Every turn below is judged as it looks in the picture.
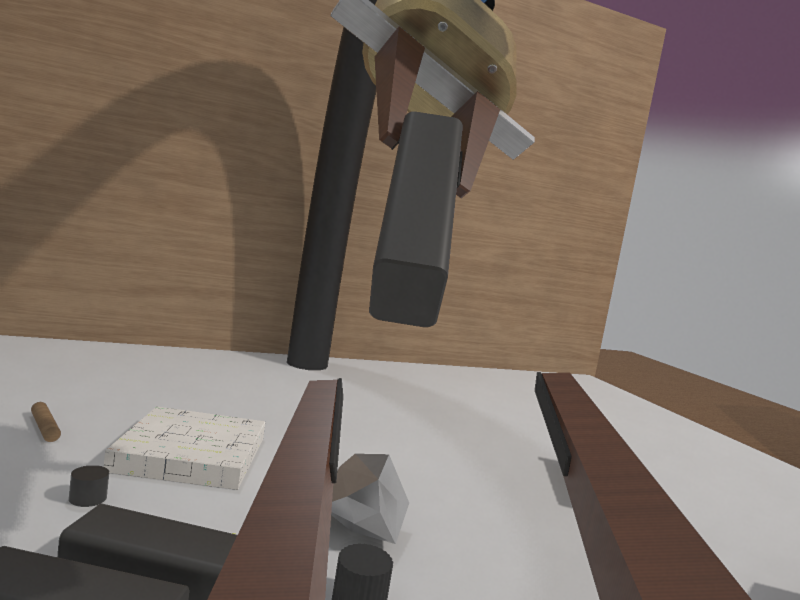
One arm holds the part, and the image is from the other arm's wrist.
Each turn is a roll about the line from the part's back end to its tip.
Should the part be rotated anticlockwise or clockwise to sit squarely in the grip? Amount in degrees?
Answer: clockwise, 32°
